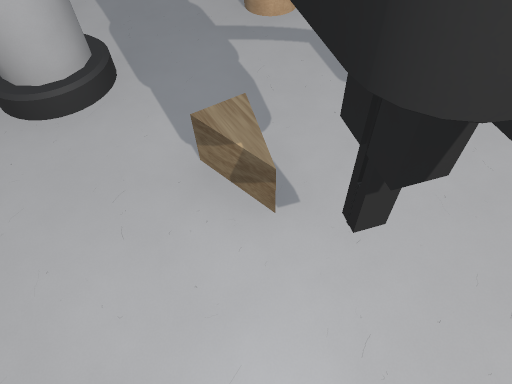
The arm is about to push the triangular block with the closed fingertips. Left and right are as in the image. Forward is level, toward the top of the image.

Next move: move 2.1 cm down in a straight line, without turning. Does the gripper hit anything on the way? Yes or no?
No
